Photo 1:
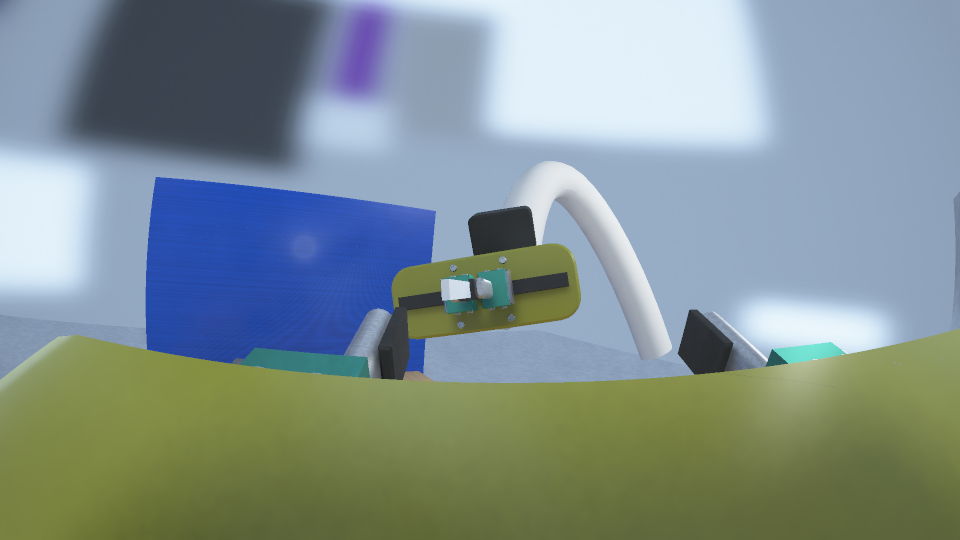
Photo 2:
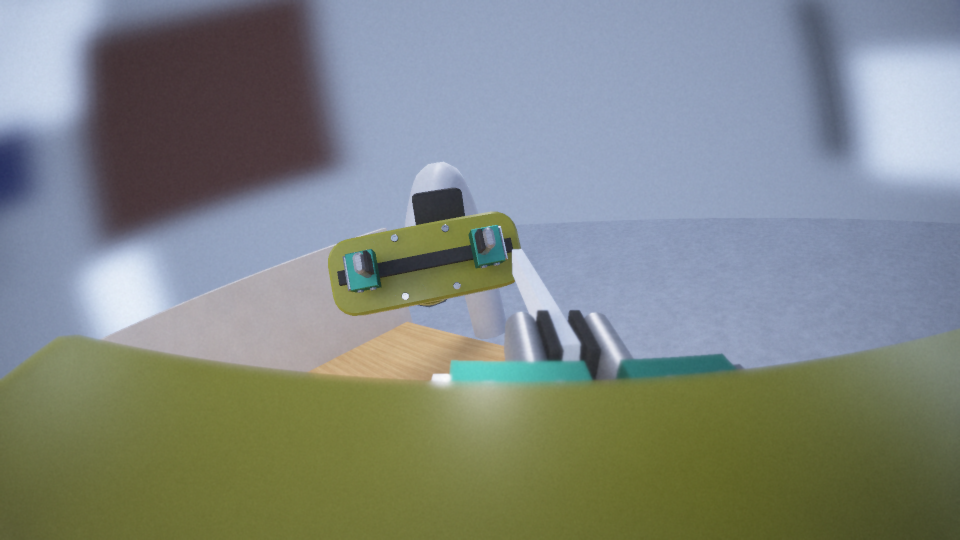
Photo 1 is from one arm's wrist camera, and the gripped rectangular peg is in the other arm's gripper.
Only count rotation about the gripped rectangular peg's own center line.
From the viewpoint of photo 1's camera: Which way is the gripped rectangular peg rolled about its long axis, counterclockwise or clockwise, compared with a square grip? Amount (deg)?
clockwise, 5 degrees
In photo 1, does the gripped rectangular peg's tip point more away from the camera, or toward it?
toward
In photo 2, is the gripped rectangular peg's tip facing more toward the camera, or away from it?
away
